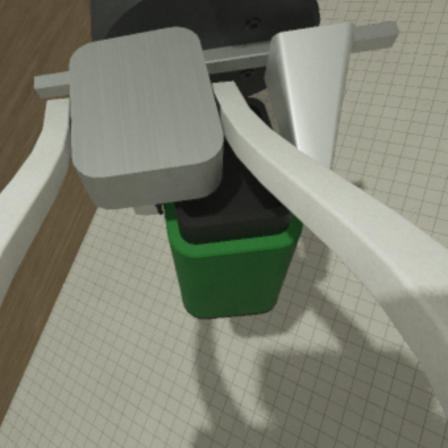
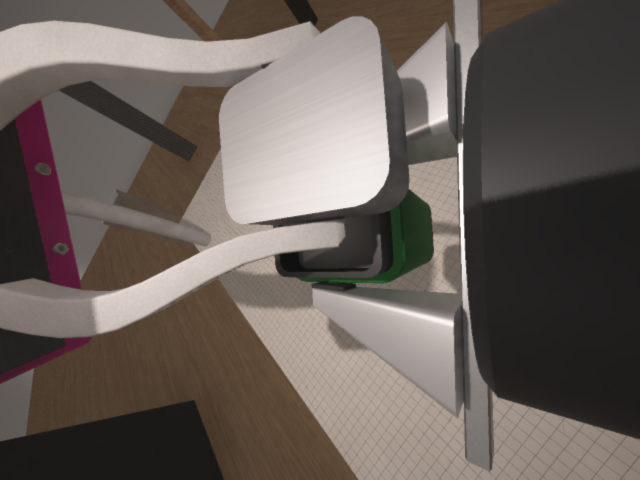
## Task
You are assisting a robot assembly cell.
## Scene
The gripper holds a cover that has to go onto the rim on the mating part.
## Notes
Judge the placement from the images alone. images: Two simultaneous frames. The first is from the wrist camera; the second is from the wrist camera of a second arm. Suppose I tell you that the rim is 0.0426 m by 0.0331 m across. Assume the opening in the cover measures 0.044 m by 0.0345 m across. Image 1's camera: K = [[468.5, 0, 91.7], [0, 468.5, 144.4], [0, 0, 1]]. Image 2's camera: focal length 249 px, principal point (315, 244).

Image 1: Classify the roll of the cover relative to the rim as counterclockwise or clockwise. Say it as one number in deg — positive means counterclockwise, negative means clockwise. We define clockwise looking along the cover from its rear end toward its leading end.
0
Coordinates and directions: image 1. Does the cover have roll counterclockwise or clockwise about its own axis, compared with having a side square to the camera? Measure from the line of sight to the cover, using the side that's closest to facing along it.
Clockwise
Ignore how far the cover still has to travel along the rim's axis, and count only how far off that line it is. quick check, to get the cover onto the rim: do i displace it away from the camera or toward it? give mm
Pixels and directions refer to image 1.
toward the camera, 7 mm
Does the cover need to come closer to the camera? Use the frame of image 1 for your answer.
Yes.
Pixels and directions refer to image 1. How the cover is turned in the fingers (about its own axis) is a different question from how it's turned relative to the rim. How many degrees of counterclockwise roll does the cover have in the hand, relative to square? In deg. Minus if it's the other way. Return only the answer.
0
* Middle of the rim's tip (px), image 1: (222, 157)
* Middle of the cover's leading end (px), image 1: (146, 134)
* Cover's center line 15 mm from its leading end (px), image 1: (140, 104)
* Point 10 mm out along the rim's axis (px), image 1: (222, 139)
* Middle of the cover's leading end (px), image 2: (324, 157)
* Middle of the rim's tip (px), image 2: (319, 230)
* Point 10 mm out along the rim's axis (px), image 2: (303, 229)
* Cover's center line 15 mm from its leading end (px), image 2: (295, 141)
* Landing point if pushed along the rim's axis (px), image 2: (335, 163)
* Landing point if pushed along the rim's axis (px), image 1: (149, 147)
